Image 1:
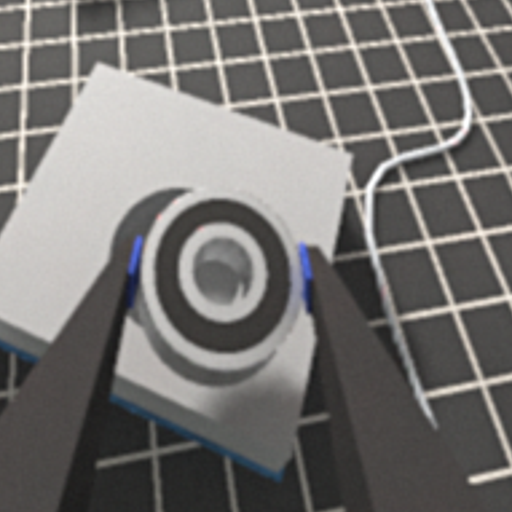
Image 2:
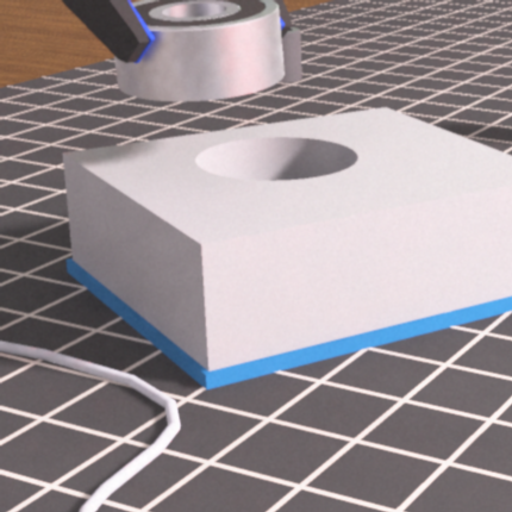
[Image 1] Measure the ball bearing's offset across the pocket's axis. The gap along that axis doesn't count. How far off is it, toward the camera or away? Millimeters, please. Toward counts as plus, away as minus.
+13.0 mm

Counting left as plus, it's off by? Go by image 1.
-10.9 mm

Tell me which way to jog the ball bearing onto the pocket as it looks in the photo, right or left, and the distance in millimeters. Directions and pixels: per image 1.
Left, 10.9 millimeters

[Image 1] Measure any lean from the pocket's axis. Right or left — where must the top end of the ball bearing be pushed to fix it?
It must be pushed to the left.
